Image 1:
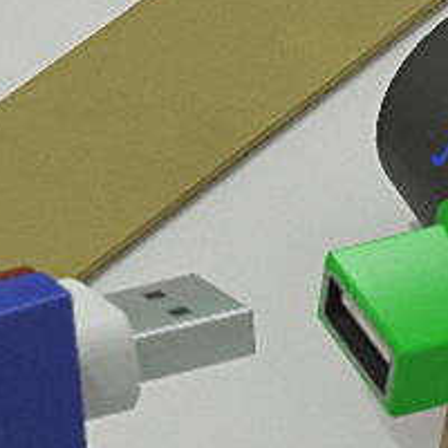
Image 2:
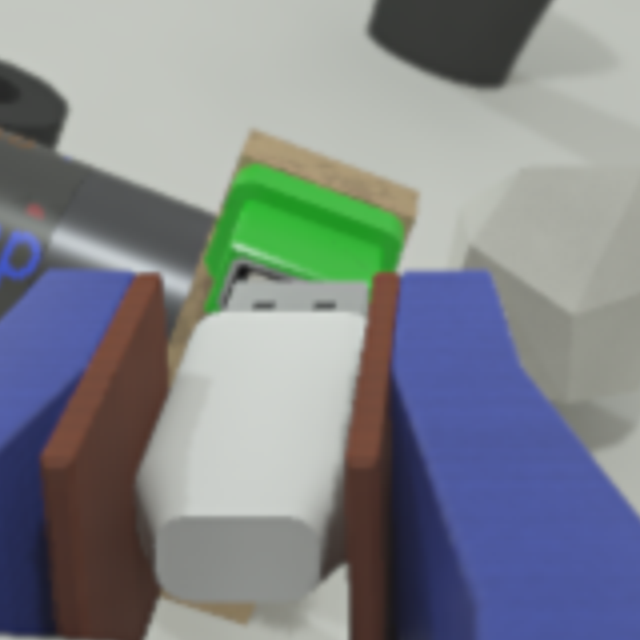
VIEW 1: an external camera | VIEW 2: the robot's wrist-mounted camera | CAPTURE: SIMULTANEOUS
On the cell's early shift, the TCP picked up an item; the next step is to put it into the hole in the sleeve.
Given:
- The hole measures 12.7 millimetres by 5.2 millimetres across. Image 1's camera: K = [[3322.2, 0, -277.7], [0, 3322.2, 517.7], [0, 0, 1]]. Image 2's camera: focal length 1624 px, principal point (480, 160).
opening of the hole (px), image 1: (357, 335)
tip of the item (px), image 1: (225, 312)
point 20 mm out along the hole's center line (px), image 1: (161, 383)
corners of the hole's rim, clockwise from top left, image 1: (330, 272), (392, 356), (385, 398), (323, 314)
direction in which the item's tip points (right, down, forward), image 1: [0.94, -0.24, 0.23]
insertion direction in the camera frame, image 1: [0.94, -0.24, 0.23]
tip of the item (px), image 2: (301, 303)
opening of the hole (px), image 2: (290, 305)
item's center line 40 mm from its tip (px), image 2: (242, 540)
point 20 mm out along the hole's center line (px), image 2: (265, 396)
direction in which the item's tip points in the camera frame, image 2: [0.00, -0.32, 0.95]
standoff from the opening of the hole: 14.4 mm
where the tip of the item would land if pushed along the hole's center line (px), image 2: (316, 245)
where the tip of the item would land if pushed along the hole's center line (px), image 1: (368, 278)

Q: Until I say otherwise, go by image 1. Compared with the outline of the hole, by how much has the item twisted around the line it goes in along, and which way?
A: Anticlockwise, 22°.

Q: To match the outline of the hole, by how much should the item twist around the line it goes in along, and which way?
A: Clockwise, 22°.

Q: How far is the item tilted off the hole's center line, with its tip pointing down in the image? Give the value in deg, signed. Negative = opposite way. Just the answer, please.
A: 0

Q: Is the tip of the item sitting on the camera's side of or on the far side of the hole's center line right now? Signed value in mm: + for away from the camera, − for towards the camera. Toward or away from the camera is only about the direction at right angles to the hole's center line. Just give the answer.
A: -5.2

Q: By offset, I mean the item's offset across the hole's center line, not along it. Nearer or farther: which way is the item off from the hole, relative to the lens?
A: Nearer

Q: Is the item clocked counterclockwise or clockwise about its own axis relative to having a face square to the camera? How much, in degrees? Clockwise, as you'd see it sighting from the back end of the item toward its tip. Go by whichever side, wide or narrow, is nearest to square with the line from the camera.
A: clockwise, 22 degrees

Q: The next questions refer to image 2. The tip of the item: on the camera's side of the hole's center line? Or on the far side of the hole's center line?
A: camera's side

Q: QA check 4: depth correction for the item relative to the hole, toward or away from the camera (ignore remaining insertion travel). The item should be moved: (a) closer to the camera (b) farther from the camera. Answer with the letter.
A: b

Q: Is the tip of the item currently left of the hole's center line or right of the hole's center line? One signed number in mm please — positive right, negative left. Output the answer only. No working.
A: 1.0

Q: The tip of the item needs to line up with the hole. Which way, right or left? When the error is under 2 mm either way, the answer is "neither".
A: neither
